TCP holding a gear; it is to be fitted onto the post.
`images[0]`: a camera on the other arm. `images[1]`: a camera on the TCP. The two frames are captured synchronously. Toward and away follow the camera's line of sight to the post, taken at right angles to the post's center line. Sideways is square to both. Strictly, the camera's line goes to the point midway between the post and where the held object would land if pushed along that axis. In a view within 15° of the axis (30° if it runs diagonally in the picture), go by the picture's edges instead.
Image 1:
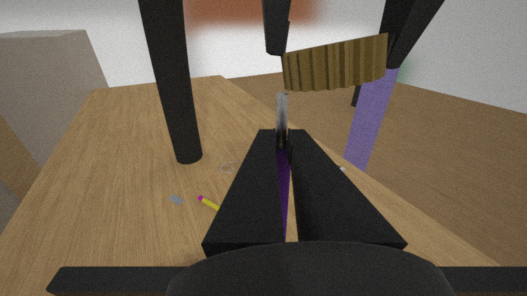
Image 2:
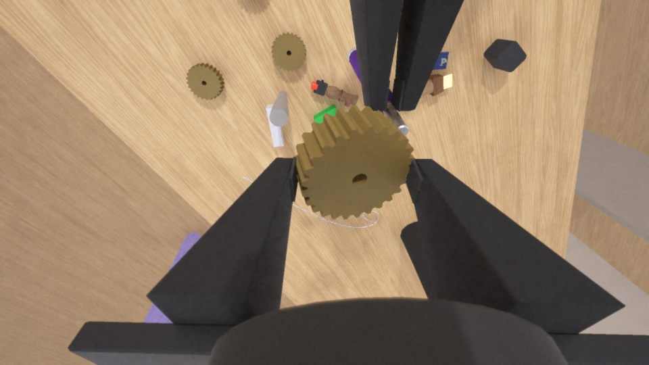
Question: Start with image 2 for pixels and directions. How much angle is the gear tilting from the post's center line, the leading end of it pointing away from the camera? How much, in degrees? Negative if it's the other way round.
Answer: -6
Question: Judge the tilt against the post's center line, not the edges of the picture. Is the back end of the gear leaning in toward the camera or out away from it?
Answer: away
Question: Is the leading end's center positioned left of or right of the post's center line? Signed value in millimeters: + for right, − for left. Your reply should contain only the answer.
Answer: -27.2
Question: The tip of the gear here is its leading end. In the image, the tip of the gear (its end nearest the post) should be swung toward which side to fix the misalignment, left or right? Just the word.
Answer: right
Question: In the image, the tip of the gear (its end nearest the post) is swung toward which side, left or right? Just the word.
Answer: left
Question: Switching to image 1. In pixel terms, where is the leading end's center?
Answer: (331, 80)
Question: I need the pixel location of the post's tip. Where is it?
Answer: (282, 92)
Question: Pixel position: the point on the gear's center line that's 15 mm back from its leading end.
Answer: (329, 49)
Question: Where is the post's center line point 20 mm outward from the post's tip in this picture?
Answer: (284, 47)
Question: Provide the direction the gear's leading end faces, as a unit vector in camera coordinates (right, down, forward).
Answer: [0.18, 0.89, 0.41]
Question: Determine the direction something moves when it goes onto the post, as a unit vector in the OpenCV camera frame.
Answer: [0.00, 0.90, 0.43]
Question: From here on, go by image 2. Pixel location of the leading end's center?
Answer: (346, 155)
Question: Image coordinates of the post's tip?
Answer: (402, 132)
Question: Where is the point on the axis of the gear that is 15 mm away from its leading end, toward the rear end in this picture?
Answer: (357, 176)
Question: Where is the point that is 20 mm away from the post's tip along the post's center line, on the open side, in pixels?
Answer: (418, 157)
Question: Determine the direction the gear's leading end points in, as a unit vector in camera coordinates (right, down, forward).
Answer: [-0.26, -0.65, 0.71]
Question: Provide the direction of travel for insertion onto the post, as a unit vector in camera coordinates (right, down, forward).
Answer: [-0.08, -0.66, 0.75]
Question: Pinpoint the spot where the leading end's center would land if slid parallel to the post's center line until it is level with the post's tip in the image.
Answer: (344, 150)
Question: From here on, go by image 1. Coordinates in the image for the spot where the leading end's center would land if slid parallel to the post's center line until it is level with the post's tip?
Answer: (329, 89)
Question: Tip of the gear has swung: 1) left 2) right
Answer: 2
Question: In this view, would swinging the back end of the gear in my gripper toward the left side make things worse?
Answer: Yes
